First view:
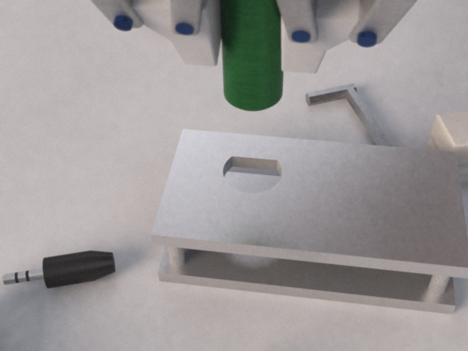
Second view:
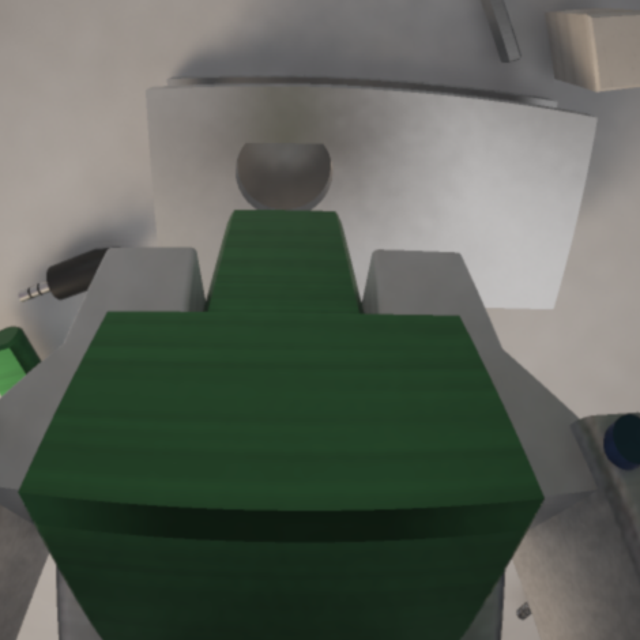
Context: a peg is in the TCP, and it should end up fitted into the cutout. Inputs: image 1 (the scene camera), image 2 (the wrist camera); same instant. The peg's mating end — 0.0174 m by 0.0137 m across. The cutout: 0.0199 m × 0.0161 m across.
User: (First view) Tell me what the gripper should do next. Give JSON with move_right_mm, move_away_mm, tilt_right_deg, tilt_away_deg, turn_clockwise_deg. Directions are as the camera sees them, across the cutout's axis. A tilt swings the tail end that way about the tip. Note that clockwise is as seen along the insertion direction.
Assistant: {"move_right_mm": -0.2, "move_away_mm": 0.8, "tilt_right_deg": 0, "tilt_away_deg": 0, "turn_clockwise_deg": 0}
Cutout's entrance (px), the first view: (252, 171)
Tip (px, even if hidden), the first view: (253, 94)
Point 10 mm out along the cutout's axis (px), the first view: (252, 149)
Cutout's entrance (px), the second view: (284, 172)
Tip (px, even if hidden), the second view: (284, 239)
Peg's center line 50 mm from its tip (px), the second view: (281, 529)
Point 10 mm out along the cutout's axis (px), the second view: (283, 186)
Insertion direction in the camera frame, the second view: [0.00, -0.54, 0.84]
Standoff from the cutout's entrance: 33.2 mm
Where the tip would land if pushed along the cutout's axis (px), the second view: (285, 176)
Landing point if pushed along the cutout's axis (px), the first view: (253, 172)
